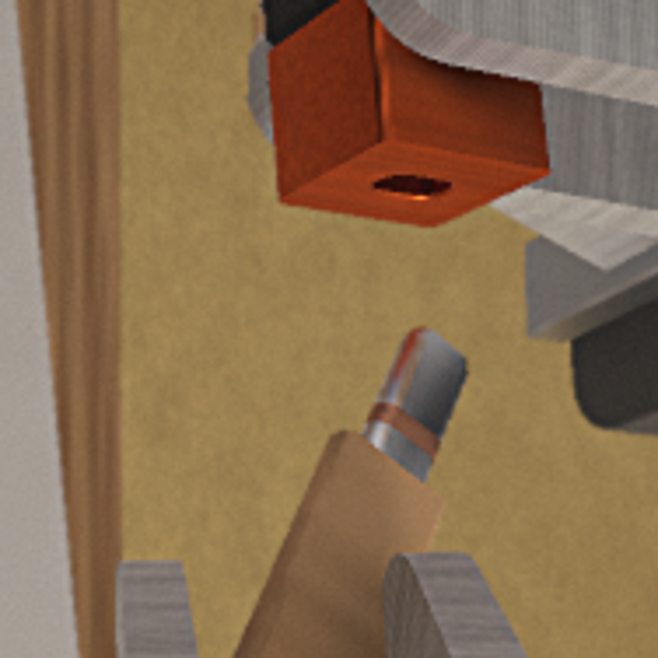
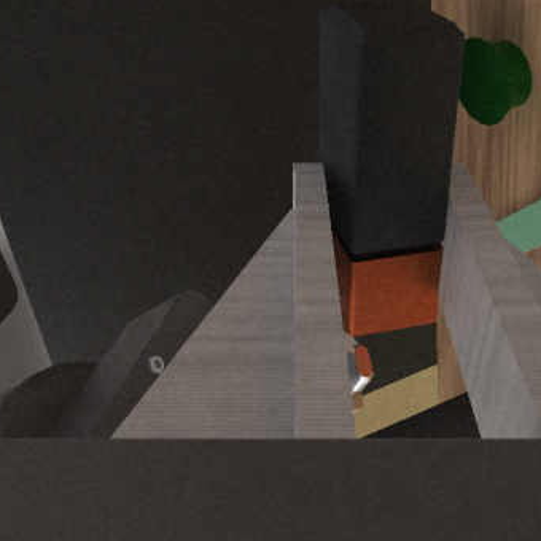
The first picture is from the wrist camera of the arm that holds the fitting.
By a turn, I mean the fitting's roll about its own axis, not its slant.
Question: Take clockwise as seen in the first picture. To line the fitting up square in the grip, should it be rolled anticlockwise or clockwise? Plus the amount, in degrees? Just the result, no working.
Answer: 31° anticlockwise

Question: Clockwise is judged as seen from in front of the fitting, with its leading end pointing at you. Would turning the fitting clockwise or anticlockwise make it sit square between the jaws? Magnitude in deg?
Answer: 31° clockwise

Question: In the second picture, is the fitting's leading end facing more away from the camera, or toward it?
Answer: Toward

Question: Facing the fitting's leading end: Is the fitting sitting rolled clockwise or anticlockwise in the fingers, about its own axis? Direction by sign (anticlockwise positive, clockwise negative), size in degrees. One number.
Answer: 31
